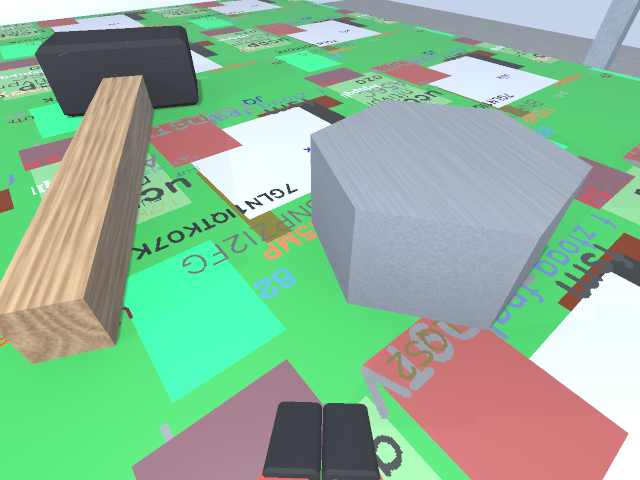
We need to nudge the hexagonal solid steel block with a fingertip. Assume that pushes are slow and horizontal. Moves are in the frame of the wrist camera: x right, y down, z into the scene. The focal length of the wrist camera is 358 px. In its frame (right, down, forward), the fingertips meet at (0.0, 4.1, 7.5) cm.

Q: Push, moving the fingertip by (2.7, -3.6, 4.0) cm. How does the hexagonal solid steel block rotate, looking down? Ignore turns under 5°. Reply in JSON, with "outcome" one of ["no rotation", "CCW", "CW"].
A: {"outcome": "no rotation"}
